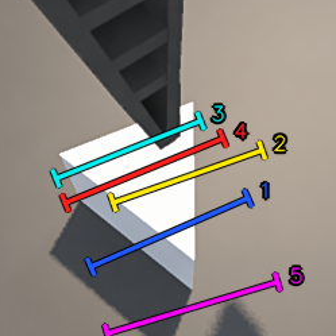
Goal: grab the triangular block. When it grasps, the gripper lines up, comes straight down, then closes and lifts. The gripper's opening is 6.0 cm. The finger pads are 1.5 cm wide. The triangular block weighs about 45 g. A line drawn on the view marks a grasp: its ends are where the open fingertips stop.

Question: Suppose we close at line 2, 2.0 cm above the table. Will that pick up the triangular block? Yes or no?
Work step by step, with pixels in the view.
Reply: Open fingertips: (113, 202) and (262, 150)
Way in: a finger hits the triangular block at (110, 194).
Answer: No
